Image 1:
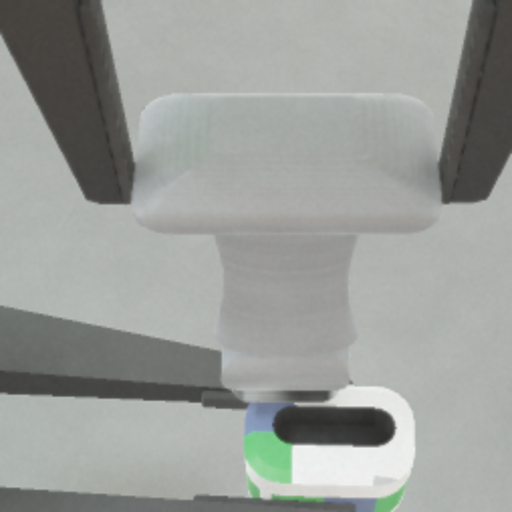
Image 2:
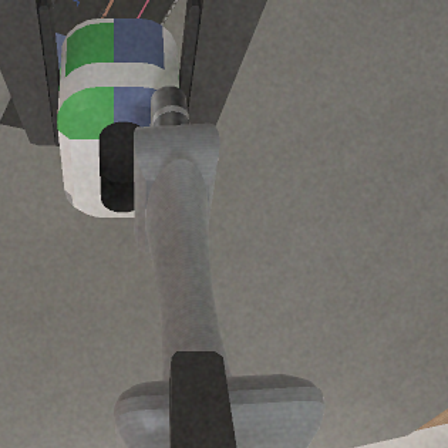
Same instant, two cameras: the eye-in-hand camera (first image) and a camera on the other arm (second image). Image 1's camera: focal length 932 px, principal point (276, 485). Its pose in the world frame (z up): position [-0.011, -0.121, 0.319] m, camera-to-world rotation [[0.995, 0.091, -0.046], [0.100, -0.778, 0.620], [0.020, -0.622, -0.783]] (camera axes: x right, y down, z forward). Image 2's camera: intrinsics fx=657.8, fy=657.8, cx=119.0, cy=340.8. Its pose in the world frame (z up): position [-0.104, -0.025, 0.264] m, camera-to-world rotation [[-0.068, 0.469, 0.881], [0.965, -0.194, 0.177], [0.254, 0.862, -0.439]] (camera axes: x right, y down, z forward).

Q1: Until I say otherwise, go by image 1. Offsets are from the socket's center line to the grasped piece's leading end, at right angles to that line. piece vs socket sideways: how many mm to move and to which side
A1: 10.1 mm, right
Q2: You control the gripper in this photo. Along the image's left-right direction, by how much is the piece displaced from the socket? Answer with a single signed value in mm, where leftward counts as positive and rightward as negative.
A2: +10.1 mm
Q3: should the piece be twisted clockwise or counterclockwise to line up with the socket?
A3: clockwise
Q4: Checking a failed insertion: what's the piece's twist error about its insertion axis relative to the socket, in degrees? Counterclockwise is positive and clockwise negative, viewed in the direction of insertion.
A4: 2°
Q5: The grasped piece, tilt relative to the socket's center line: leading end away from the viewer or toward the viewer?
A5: Toward
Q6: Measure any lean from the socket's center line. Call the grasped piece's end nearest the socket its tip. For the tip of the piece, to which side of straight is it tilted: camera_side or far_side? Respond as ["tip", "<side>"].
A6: ["tip", "camera_side"]
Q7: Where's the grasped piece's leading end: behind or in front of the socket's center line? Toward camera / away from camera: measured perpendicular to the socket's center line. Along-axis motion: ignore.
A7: Behind
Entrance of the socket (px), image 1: (334, 426)
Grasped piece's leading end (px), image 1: (285, 390)
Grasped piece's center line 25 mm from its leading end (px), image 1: (285, 313)
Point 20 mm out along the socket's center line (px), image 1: (339, 373)
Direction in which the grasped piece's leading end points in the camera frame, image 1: [0.01, 0.45, 0.89]
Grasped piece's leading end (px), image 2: (166, 132)
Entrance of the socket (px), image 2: (123, 171)
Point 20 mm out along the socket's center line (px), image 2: (123, 257)
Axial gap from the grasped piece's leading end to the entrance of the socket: 0.3 mm
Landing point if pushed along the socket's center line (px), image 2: (166, 131)
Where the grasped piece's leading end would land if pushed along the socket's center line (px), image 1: (285, 391)
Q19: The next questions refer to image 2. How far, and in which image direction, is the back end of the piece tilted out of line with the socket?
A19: 3° to the right
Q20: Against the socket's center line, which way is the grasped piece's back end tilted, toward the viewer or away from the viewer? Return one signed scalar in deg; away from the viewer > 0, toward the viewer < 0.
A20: 0
